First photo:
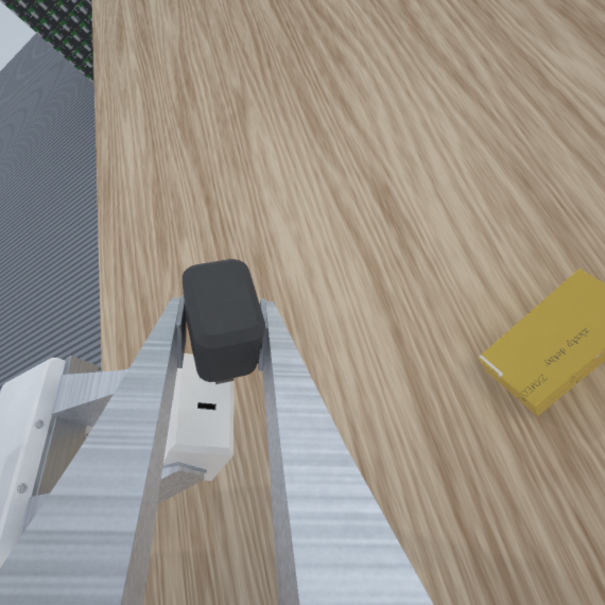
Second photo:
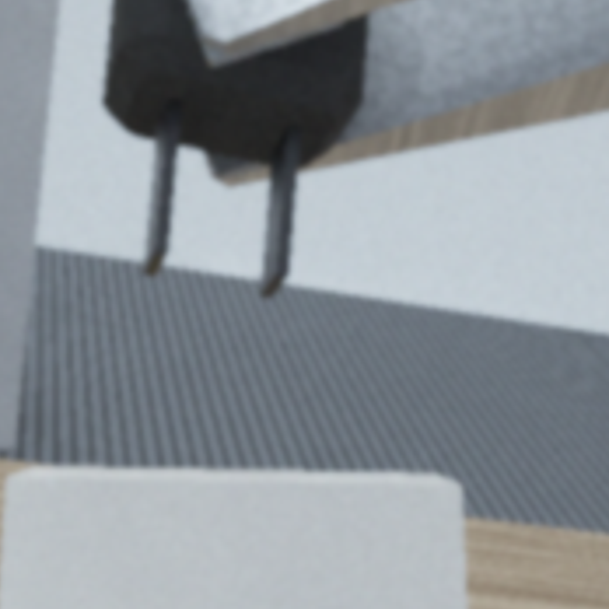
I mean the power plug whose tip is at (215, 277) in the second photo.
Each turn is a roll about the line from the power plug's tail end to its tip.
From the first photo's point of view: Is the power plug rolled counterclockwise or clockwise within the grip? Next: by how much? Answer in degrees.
Counterclockwise, 14°
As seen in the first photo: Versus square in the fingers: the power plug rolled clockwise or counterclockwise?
Counterclockwise
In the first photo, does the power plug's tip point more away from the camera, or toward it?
Away
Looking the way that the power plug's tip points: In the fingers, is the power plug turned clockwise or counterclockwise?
Counterclockwise
